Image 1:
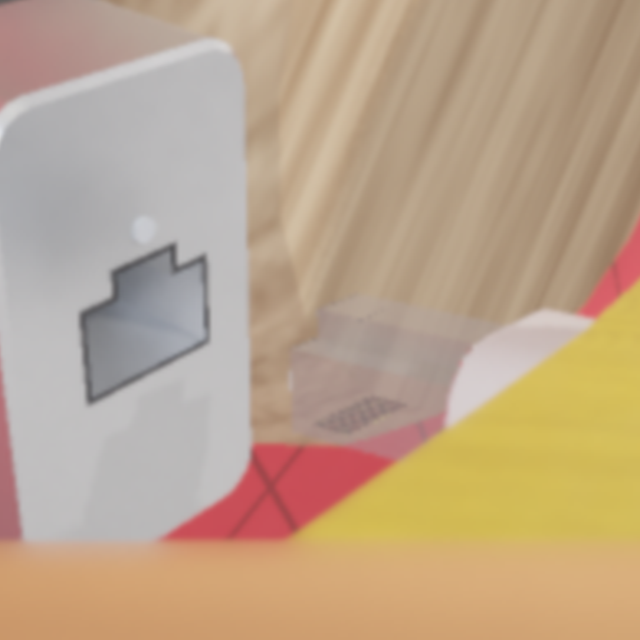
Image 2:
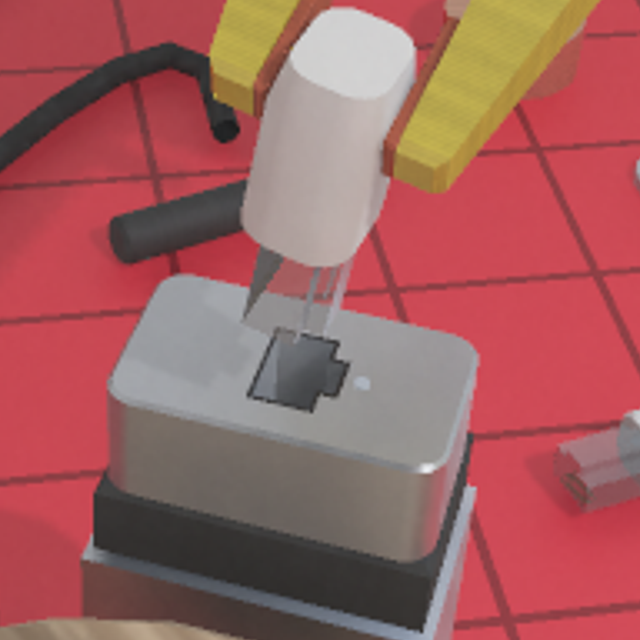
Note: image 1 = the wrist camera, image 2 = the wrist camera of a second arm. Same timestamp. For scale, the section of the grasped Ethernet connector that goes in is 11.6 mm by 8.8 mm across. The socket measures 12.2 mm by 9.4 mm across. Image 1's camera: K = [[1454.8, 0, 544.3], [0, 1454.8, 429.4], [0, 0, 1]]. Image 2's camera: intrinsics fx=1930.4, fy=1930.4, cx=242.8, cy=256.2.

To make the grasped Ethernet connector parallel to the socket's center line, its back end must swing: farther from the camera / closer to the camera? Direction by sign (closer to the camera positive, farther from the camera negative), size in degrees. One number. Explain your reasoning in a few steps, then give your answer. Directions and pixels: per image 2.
Tip at (287, 305)
30 mm back along its center line: (337, 112)
If it were straight, that would be at (302, 92)
The difference has a component of 14.3 px closer to the camera
At about 5.47 px/mm, that's 14.3 / 5.47 = 2.6 mm
Its back end leans asin(2.6 / 30) = 5° that way, so its tip points farther from the camera
Answer: -5
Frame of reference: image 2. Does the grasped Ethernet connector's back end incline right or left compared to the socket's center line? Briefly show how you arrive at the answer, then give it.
Tip at (287, 305)
30 mm back along its center line: (337, 112)
If it were straight, that would be at (302, 92)
The difference has a component of 36.0 px right
At about 9.49 px/mm, that's 36.0 / 9.49 = 3.8 mm
Its back end leans asin(3.8 / 30) = 7° that way, so its tip points left
Answer: Right
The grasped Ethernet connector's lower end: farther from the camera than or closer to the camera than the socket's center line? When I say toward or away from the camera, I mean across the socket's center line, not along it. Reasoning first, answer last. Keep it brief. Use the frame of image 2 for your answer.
Image 2: tip at (287, 305), socket at (293, 369)
Image 1: tip at (336, 368), socket at (148, 328)
Let g be the gap along the axis, d the offset away from image 2's camera, and s the offset to the right in image 2
s ≈ -1.3 mm
In image 2 it looks 7.3 mm out along the axis: 0.73 g + 0.68 d = 7.3
In image 1 it looks 14.0 mm out along the axis: 0.77 g - 0.39 d - 0.51 s = 14.0
Solving: g = 14.7 mm, d = -5.1 mm
Answer: Closer
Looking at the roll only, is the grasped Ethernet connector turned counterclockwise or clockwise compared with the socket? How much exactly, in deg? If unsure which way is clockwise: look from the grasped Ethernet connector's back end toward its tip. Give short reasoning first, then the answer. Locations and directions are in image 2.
Across its tip, its midline runs from (253, 289) to (321, 321)
Matched to the socket, that would run from (251, 293) to (323, 317)
So it's rolled about 8° clockwise
Answer: Clockwise, 8 deg
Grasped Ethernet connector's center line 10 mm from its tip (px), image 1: (445, 395)
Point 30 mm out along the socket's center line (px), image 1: (457, 471)
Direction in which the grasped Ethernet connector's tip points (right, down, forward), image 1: [-0.87, -0.22, 0.44]
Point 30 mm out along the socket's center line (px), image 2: (308, 175)
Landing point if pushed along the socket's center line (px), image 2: (281, 397)
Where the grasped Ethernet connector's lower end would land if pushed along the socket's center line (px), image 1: (195, 306)
